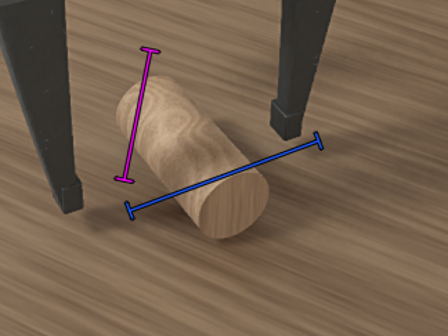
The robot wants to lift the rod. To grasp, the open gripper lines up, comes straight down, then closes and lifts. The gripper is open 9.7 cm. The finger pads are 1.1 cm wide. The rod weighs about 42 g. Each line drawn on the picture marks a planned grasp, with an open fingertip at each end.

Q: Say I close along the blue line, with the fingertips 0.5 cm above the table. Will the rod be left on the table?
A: No
